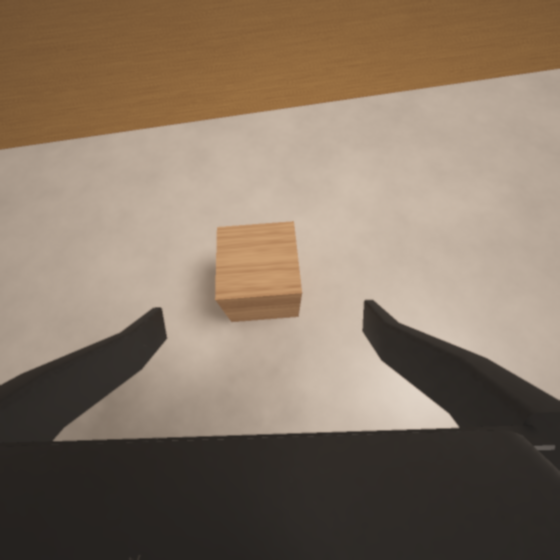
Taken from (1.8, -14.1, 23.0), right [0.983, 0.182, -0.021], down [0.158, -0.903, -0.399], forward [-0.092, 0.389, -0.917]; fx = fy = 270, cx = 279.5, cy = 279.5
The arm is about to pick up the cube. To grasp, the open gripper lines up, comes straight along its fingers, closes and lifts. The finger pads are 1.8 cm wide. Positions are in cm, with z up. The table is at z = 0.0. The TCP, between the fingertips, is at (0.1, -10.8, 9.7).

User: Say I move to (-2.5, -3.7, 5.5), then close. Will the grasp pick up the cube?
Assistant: Yes
